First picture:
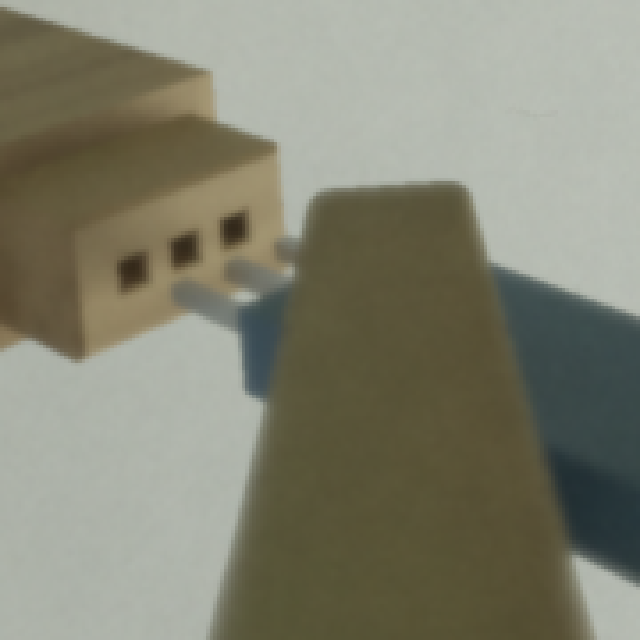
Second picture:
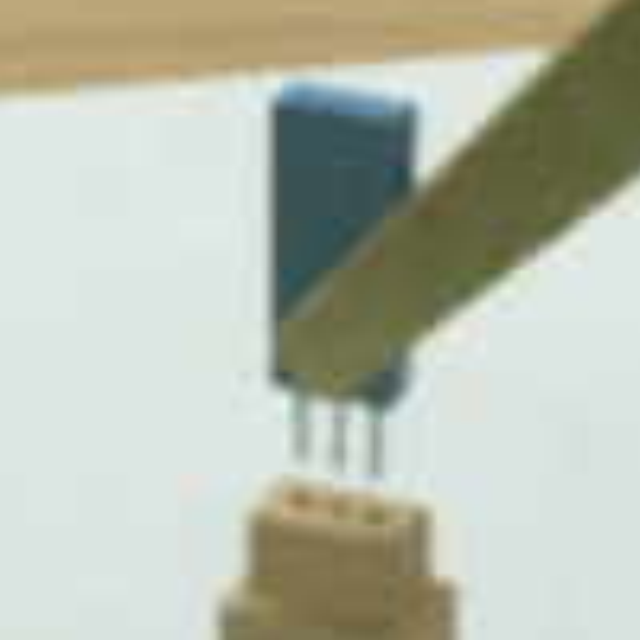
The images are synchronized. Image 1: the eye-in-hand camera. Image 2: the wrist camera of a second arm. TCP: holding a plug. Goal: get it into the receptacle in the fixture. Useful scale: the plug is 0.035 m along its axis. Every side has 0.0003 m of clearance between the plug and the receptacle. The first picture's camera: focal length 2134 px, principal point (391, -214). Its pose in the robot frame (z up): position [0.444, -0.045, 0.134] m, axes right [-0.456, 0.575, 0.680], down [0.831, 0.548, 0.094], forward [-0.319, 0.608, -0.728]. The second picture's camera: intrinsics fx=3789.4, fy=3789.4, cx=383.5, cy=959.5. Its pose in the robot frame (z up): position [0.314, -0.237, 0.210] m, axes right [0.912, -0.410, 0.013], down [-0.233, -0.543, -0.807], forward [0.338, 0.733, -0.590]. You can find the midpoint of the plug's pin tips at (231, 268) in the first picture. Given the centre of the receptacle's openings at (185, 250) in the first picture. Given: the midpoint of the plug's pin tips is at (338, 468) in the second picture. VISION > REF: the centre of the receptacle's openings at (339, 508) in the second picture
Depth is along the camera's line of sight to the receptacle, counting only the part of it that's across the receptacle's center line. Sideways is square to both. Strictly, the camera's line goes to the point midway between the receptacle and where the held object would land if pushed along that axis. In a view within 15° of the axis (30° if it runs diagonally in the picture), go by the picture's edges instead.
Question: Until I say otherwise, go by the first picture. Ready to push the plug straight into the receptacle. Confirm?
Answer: Yes. It's lined up and straight, so guide it straight in.
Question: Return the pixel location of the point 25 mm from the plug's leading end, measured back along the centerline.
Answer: (576, 415)
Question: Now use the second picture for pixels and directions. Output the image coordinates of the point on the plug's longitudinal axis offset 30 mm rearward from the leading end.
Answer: (343, 150)
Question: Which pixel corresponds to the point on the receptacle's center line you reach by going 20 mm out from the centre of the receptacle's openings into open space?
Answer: (340, 303)
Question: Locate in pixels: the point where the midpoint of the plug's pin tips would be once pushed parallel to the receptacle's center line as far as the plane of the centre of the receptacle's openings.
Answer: (338, 508)
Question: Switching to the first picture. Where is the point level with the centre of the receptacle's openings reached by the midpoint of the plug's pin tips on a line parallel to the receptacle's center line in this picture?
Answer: (186, 249)
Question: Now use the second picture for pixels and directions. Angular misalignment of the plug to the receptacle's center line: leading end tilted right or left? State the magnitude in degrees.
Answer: 0°
